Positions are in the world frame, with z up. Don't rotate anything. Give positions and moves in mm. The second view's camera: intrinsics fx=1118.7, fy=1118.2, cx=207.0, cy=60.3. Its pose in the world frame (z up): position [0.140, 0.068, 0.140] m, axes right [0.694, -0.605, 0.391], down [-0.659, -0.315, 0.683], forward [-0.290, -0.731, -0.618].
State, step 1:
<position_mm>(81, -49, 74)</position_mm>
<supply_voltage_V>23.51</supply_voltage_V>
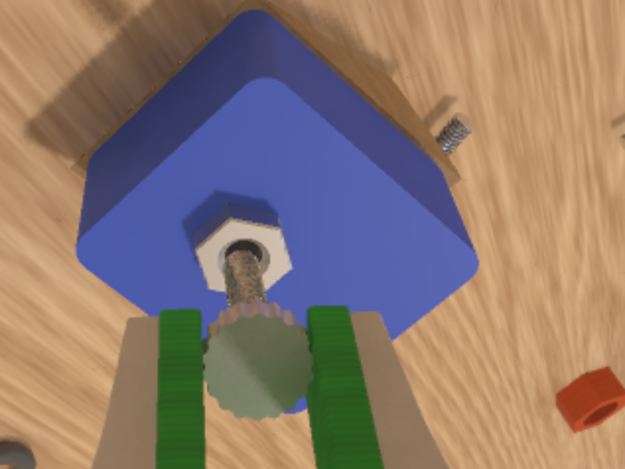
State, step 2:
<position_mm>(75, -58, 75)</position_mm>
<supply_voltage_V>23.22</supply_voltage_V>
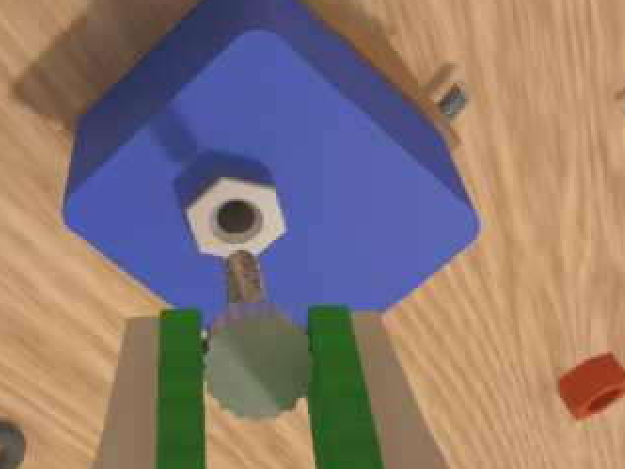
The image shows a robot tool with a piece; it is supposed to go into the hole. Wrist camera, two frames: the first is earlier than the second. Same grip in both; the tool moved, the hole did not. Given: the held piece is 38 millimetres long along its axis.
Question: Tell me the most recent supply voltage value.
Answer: 23.22 V
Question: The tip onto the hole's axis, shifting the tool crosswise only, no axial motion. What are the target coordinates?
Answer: (75, -58, 75)
